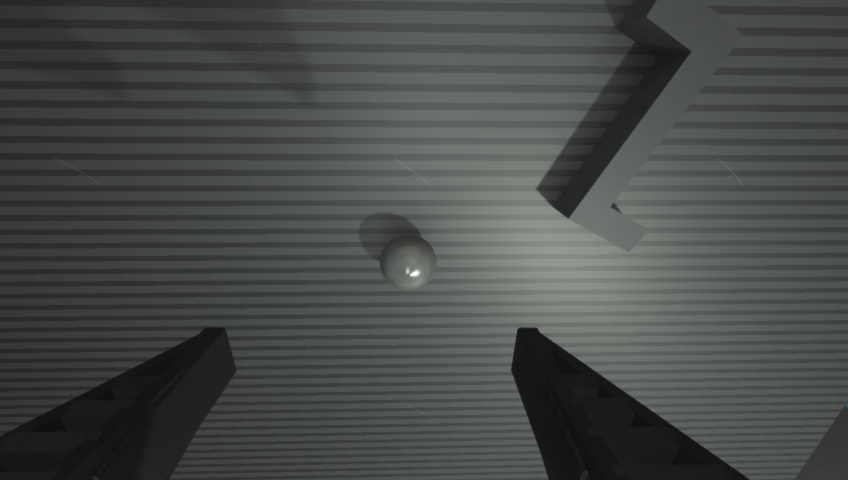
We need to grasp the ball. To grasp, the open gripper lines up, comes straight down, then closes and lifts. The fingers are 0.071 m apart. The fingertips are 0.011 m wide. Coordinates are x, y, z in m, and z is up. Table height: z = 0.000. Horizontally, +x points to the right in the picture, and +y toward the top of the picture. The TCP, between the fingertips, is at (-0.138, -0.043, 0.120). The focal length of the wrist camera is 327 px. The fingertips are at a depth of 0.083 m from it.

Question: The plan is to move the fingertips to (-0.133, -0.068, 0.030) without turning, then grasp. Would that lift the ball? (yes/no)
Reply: no

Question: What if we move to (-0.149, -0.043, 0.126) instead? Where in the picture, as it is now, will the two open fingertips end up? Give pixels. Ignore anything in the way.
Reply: (170, 367) and (475, 366)

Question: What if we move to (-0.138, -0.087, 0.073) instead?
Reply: (310, 355) and (473, 354)
